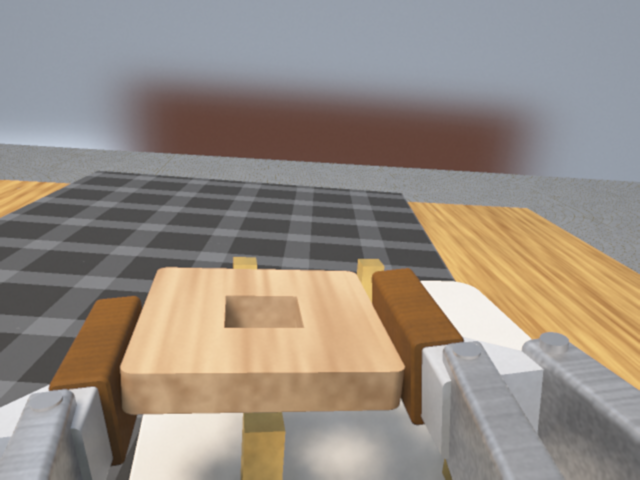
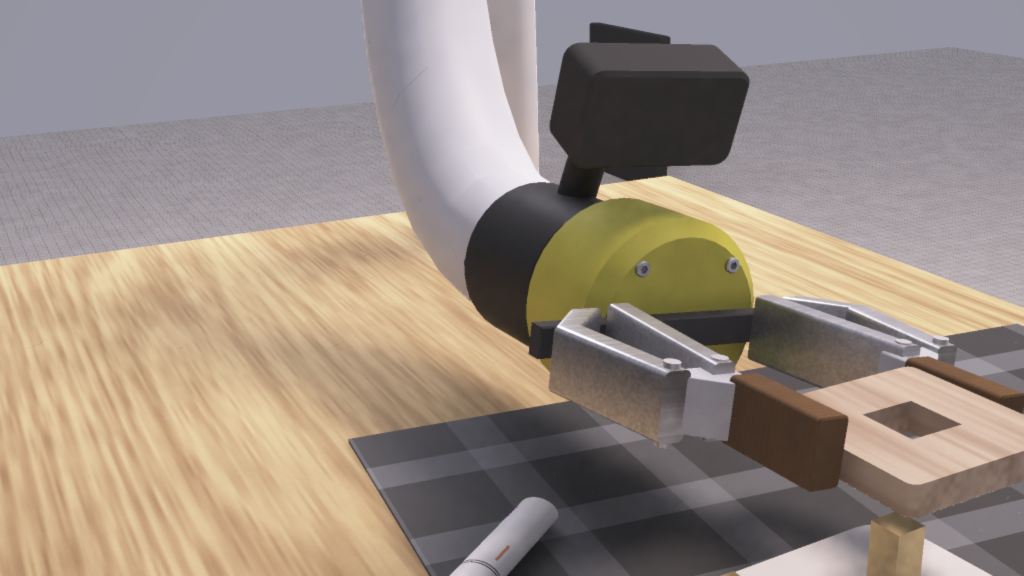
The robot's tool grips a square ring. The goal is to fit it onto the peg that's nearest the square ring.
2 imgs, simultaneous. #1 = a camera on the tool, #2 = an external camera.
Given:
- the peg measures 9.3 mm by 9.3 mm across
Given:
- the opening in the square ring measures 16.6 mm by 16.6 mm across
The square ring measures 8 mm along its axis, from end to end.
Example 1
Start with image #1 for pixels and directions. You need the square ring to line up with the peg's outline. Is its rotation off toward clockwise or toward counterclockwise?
It's off toward clockwise.

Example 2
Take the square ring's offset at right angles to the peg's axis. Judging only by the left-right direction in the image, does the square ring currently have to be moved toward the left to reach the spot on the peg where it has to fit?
No

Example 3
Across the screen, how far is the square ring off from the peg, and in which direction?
1 mm to the left
